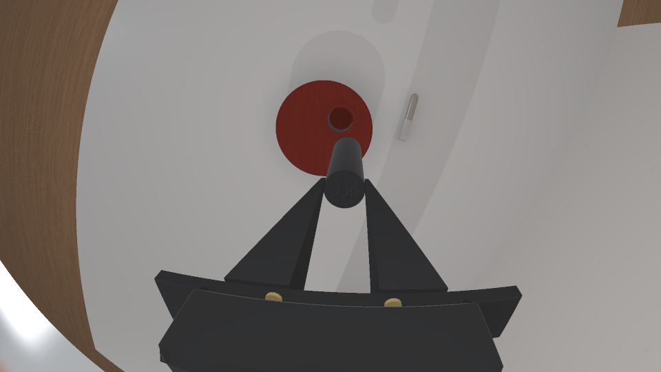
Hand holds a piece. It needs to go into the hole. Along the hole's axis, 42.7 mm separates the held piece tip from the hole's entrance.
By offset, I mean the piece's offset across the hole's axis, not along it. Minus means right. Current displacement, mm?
-10 mm
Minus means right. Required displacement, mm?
10 mm
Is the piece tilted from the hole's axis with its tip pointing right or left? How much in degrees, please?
0°
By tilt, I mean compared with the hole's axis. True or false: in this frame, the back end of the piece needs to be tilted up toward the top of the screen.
True
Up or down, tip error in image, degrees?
Up 3°
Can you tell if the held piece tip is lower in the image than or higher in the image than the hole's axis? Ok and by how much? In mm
26 mm lower
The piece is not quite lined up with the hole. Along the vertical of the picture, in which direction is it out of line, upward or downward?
Downward
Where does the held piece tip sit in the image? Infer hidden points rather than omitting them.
(347, 150)
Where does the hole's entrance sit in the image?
(339, 120)
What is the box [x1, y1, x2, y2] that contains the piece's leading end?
[333, 137, 360, 163]
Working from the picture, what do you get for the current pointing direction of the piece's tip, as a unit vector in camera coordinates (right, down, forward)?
[0.08, -0.38, 0.92]
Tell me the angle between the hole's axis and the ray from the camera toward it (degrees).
6
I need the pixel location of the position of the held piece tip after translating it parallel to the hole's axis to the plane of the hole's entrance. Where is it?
(348, 142)
